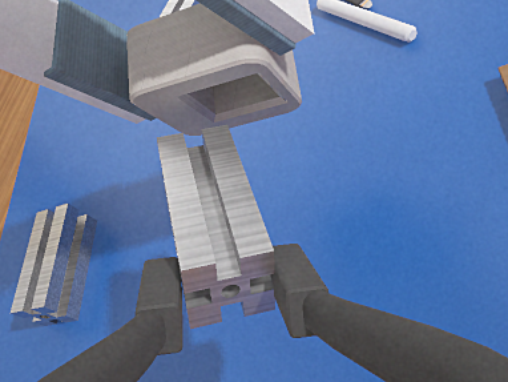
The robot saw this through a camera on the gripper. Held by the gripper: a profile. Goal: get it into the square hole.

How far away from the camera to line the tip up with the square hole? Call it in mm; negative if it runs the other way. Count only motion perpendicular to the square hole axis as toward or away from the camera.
-3.3
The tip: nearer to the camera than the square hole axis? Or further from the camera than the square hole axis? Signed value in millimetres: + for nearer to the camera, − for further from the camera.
-3.3
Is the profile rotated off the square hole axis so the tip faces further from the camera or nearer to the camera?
further
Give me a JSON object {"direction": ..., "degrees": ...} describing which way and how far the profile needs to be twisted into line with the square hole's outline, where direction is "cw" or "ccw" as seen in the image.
{"direction": "ccw", "degrees": 25}
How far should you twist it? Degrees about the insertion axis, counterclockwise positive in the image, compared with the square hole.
+25
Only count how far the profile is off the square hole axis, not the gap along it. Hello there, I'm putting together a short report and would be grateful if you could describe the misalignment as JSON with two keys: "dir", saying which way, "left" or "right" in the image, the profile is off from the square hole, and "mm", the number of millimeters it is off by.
{"dir": "left", "mm": 13.1}
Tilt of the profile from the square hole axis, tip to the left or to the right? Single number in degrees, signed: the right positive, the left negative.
-7
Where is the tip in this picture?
[195, 158]
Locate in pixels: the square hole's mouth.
[234, 99]
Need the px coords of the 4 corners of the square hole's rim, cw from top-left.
[185, 97], [255, 76], [280, 102], [216, 119]
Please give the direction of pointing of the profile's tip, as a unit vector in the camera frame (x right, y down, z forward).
[-0.20, -0.52, 0.83]
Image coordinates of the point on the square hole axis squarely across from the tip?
[241, 149]
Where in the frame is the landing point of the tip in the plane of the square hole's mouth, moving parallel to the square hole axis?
[190, 109]
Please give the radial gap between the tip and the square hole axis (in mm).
13.5 mm
